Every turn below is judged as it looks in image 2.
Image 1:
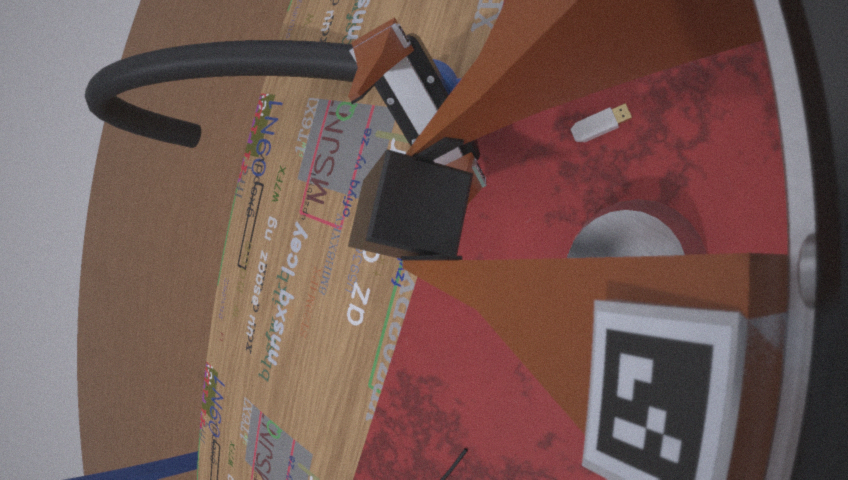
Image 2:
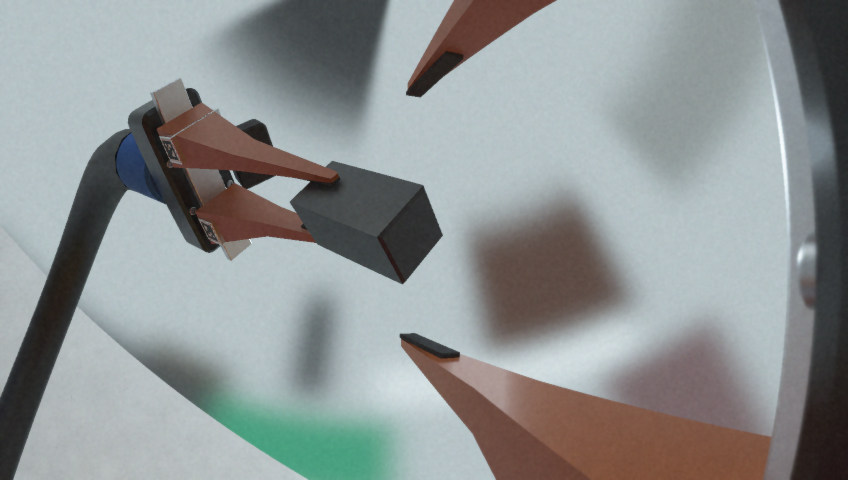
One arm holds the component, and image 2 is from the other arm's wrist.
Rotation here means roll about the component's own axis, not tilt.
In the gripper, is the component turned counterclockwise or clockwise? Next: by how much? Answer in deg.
Counterclockwise, 11°

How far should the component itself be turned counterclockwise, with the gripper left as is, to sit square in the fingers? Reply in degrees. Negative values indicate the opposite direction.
-11

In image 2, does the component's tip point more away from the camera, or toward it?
Toward
